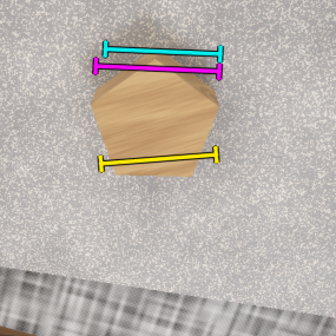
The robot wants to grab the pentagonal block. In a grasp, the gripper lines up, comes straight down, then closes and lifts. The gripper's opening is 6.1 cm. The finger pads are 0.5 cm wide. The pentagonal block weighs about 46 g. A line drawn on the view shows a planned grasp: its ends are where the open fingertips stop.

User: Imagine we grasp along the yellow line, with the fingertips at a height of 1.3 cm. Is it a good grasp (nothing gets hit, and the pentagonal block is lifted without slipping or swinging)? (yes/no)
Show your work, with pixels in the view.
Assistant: Open fingertips: (101, 163) and (216, 154)
Way in: clear.
The fingers overlap it by 1.7 cm from their tips.
Width at the pads: 4.1 cm
Once gripped, the pads press on it about 20° from head-on.
Weight: about 46 g
Center of mass: (155, 116), 2.5 cm horizontally from the middle of where it's gripped
The pads can hold that.
Answer: yes
